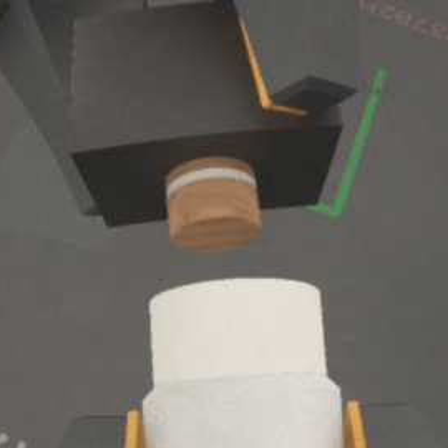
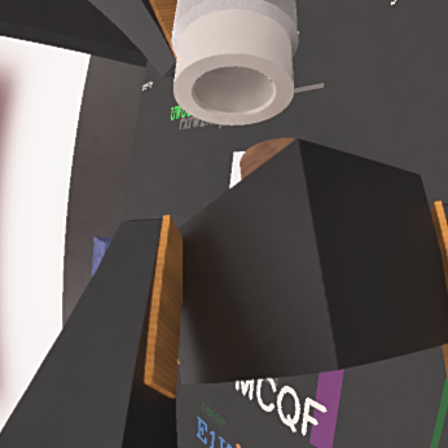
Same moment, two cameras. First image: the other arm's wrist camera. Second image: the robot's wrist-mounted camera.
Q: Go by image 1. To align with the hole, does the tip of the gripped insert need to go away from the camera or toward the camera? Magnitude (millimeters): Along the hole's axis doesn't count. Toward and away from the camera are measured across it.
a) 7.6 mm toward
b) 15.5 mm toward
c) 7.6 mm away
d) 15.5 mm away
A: a
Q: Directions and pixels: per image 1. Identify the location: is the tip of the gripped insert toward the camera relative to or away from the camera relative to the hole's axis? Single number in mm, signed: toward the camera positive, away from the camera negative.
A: -7.6
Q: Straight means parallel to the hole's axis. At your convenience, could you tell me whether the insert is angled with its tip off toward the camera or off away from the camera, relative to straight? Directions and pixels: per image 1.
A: Toward
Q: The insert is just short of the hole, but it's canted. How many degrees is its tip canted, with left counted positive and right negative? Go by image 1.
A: -3°
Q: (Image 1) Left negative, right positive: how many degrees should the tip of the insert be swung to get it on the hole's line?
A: -3°
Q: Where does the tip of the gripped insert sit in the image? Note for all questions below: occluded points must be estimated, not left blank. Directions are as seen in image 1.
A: [216, 235]
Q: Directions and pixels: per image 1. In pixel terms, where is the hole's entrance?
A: [234, 299]
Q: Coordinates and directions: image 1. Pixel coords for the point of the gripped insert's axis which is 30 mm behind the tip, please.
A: [198, 72]
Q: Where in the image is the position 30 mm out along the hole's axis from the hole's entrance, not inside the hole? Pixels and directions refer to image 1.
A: [222, 93]
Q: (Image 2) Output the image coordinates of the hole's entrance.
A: [233, 93]
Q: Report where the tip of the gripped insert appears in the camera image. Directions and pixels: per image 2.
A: [278, 156]
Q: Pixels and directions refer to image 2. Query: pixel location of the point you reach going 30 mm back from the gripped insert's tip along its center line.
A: [306, 340]
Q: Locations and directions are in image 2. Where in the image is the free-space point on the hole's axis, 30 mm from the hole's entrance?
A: [234, 265]
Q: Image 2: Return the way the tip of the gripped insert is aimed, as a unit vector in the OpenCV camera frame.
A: [-0.16, -0.92, 0.36]
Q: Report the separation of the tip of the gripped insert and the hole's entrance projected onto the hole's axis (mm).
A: 11.2 mm
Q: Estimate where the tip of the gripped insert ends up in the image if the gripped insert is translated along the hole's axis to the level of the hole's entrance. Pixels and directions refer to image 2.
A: [275, 101]
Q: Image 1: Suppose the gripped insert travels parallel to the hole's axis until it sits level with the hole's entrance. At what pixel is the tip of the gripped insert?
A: [220, 312]
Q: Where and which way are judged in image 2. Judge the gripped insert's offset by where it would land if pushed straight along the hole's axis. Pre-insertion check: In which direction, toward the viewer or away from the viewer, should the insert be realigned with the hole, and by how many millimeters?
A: Toward the viewer, 2.8 mm
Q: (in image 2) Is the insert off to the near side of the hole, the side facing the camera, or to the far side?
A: far
